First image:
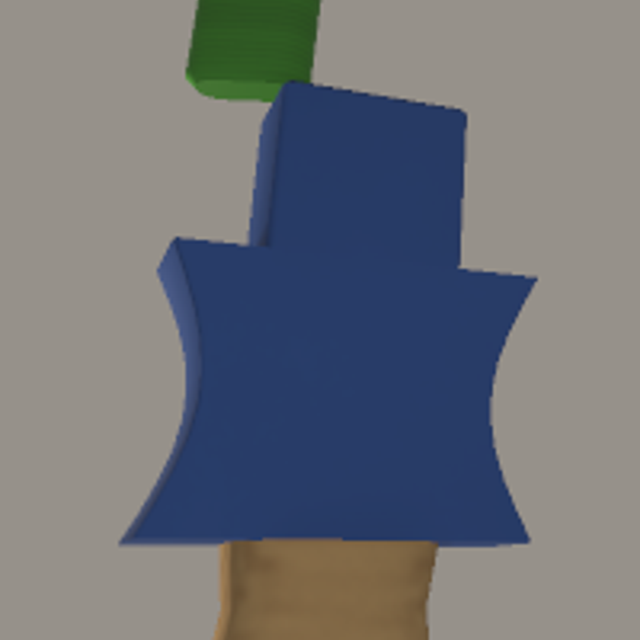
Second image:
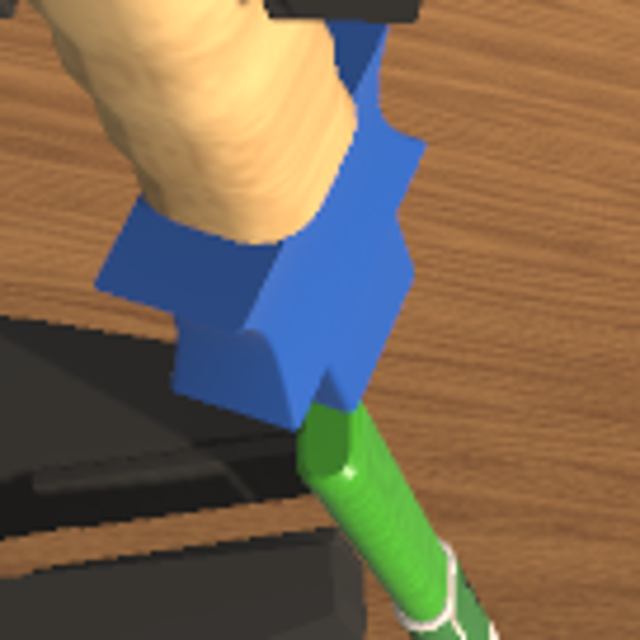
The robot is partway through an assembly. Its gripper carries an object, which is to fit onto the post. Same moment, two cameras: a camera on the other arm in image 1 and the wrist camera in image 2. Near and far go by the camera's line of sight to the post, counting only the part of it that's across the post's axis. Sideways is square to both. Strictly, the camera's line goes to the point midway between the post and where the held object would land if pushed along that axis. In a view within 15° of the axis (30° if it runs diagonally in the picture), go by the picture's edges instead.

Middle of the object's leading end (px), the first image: x=363, y=116
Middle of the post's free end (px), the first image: x=247, y=91
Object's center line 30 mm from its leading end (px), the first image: x=329, y=539
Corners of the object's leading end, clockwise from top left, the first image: x=285, y=77, x=469, y=109, x=430, y=149, x=259, y=122
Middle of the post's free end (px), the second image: x=327, y=431
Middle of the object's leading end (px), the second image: x=332, y=324
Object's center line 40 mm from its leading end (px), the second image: x=211, y=66
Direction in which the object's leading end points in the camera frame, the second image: [-0.03, 0.39, 0.92]
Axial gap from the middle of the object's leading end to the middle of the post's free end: 1 mm
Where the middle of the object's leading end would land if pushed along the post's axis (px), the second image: x=336, y=331
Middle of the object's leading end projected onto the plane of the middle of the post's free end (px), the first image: x=365, y=98
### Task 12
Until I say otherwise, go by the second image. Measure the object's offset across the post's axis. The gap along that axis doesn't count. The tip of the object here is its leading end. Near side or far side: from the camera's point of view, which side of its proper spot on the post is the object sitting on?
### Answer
Far side
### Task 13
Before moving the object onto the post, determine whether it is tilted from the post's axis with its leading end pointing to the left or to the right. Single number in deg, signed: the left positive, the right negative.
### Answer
1.3
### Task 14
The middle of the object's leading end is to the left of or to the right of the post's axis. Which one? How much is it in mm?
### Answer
Right, 5 mm
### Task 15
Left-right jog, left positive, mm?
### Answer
5 mm
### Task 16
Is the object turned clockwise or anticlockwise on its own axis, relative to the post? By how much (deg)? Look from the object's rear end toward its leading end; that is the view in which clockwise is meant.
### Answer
Clockwise, 20.6 degrees
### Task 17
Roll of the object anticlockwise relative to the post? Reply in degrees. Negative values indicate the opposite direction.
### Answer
-20.6
